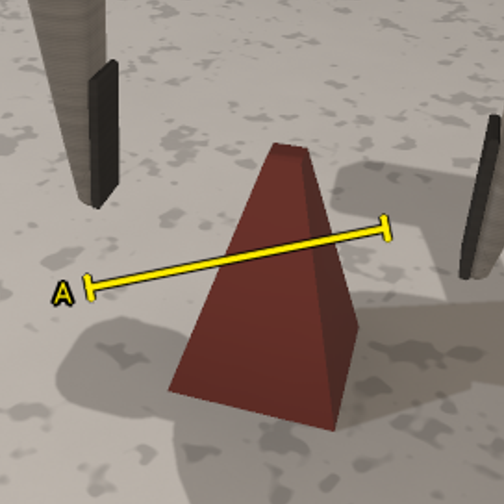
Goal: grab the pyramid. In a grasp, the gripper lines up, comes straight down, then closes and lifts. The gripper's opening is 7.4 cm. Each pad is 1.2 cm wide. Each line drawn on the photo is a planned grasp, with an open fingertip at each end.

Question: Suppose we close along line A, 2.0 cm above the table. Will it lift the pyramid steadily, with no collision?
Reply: No
